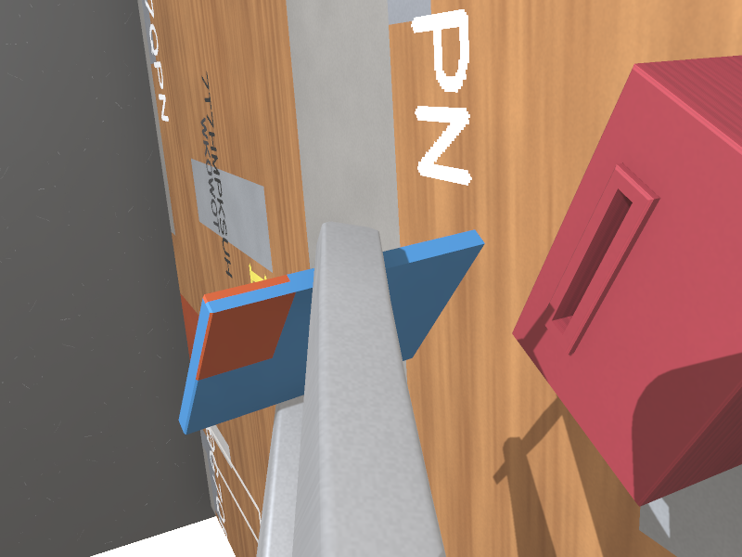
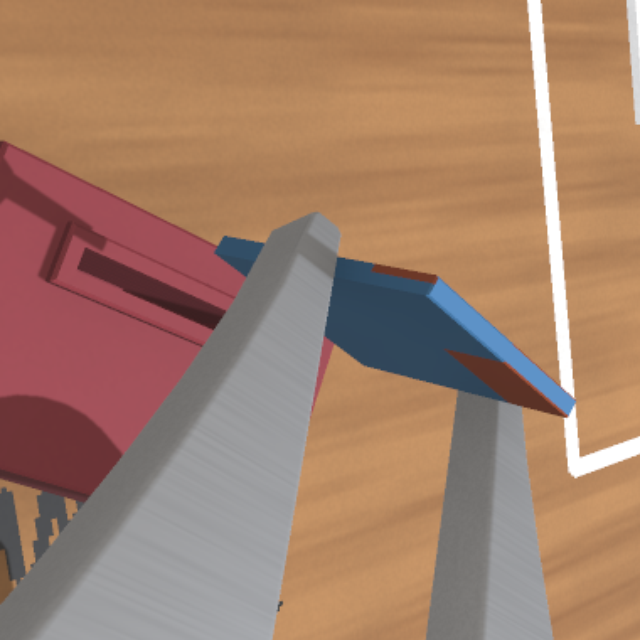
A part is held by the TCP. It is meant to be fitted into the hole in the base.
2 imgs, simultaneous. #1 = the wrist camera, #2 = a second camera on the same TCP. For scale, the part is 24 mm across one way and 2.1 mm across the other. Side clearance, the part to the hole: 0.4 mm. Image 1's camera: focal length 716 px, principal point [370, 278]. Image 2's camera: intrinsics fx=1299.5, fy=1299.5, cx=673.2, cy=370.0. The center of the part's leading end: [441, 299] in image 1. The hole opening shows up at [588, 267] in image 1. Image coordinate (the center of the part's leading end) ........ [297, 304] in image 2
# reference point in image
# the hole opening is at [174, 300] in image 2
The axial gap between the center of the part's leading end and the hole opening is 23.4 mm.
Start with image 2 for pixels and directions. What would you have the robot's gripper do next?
Tilt the part's rear end 7 deg toward the top of the picture, pivoting on its leading end. Twist it 9 deg anticlockwise, as seen from its rear end. Then push it straight in.
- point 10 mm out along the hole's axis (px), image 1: [529, 280]
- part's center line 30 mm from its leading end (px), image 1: [211, 367]
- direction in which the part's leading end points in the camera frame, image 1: [0.84, -0.22, 0.51]
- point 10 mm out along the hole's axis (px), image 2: [223, 301]
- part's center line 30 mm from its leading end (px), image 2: [493, 348]
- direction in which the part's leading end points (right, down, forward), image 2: [-0.79, -0.17, 0.59]
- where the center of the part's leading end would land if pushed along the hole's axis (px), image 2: [175, 300]
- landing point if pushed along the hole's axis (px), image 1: [588, 266]
